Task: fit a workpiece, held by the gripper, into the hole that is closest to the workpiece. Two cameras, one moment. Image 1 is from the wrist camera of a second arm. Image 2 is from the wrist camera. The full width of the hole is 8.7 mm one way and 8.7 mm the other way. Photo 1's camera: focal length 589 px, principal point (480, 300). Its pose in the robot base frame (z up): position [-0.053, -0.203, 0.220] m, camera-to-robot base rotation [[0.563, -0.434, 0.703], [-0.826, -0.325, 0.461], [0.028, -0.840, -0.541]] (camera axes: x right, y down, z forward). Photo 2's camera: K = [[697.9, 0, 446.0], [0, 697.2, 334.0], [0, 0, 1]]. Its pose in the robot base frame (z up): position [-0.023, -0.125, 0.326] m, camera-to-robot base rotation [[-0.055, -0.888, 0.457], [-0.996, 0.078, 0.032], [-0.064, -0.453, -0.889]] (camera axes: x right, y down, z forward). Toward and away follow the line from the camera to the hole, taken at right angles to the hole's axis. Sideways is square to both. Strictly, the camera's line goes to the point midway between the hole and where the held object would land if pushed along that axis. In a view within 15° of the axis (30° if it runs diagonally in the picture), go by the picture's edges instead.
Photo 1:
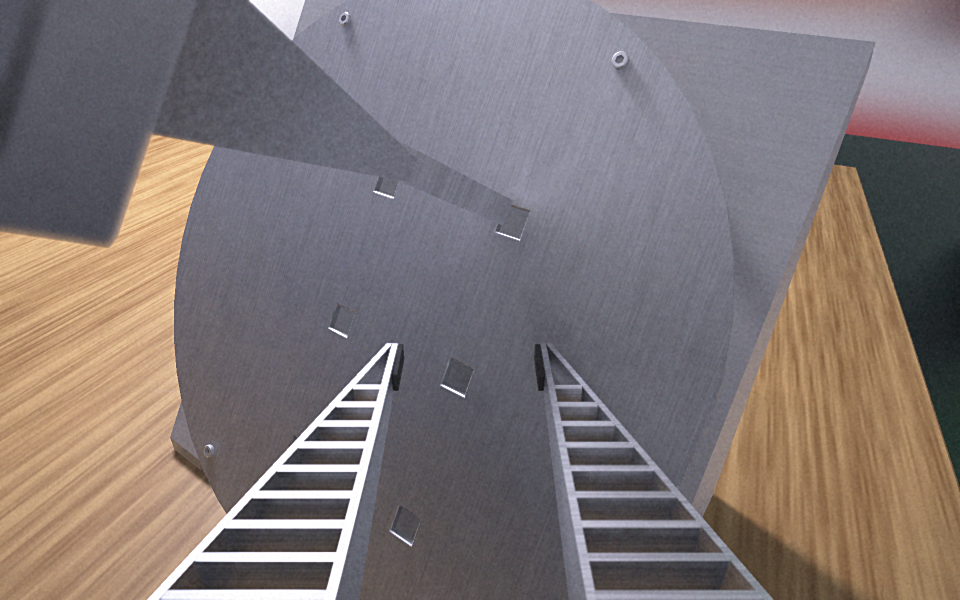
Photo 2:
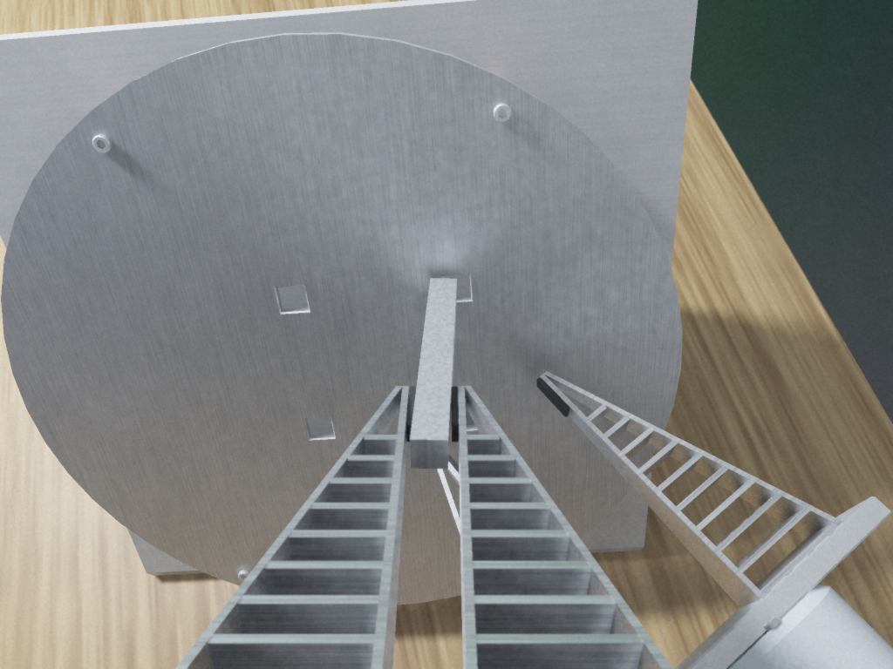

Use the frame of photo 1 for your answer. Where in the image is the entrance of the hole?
(511, 221)
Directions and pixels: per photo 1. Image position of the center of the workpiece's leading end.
(497, 208)
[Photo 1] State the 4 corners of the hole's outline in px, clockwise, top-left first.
(504, 203), (529, 211), (519, 239), (494, 230)
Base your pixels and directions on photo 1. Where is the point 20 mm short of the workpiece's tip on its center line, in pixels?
(461, 191)
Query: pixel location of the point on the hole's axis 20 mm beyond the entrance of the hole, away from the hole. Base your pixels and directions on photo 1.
(480, 206)
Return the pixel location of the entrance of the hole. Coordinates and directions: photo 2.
(456, 288)
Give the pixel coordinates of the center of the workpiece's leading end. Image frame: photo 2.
(443, 290)
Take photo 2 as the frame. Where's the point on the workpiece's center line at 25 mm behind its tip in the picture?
(439, 333)
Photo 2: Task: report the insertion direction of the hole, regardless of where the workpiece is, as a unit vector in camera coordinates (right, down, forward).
[0.00, -0.51, 0.86]
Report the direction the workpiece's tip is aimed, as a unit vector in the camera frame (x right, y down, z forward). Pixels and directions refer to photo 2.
[0.04, -0.52, 0.86]
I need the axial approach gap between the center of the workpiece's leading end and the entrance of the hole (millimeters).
4.3 mm
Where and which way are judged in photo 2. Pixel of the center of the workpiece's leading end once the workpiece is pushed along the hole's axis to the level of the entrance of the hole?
(443, 283)
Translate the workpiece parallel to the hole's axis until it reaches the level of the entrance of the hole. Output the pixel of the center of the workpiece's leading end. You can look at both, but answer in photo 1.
(503, 211)
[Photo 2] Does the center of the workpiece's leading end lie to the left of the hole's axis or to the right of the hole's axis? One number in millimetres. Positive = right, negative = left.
-3.7
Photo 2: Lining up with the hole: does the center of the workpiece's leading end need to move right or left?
Right
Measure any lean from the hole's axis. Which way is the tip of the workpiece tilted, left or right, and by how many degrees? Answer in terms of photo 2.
Right, 2 degrees
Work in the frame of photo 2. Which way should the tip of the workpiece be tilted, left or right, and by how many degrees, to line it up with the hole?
Left, 2 degrees
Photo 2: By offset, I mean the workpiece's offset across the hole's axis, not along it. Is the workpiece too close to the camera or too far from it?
Too close
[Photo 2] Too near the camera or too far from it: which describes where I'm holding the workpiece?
Too near the camera.
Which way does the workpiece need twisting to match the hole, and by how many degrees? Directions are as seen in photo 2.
Counterclockwise, 4°
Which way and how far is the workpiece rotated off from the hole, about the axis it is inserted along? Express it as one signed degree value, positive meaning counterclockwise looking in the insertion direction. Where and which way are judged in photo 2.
-4°
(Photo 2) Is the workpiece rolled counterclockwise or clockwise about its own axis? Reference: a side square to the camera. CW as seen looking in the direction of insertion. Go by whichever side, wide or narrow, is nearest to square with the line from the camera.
Counterclockwise
